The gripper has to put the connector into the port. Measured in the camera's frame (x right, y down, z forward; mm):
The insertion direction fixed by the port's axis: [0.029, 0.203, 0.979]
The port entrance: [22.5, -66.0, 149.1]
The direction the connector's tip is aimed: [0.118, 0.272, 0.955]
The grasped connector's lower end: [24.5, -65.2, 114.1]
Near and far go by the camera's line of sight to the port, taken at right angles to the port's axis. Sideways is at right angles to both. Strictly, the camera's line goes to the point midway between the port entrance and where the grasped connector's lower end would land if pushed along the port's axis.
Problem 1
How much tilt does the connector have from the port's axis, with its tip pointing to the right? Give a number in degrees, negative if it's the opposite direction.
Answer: 6
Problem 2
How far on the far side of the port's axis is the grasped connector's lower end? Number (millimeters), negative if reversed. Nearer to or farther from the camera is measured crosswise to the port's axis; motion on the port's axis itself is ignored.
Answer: -7.0
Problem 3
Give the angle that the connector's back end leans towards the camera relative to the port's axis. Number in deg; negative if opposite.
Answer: -3
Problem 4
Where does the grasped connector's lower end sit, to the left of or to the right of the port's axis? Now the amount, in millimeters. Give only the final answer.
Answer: Right, 4.7 mm
